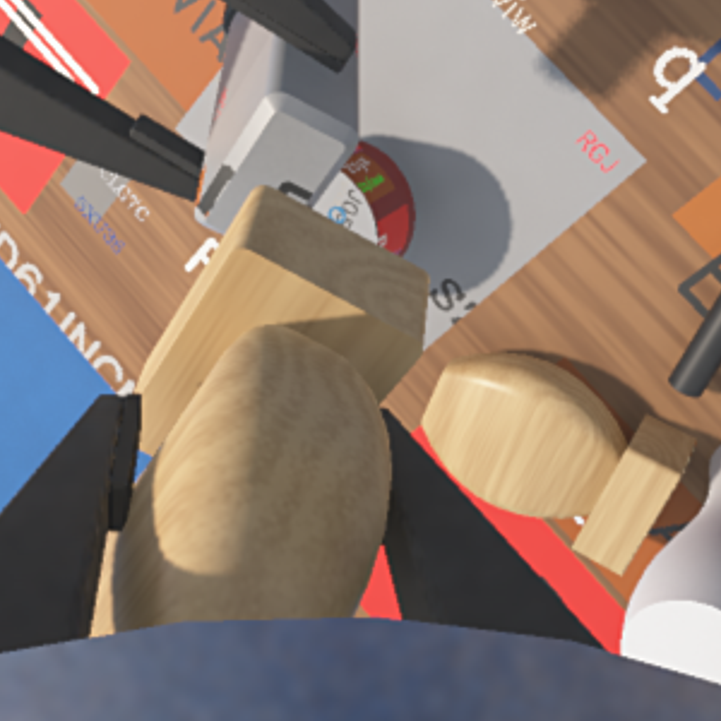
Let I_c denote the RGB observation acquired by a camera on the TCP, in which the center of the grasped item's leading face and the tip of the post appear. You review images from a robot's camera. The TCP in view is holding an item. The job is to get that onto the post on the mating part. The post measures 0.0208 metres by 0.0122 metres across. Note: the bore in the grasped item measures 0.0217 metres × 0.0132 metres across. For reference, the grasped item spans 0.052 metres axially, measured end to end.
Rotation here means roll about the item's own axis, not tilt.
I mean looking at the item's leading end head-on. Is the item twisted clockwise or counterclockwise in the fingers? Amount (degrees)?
Counterclockwise, 23°
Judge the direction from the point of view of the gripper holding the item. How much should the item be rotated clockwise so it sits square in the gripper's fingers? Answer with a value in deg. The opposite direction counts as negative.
-23
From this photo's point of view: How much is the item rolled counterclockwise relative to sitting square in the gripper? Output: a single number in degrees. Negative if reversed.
-23
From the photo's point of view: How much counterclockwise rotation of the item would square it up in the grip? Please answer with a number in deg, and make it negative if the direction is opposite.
+23
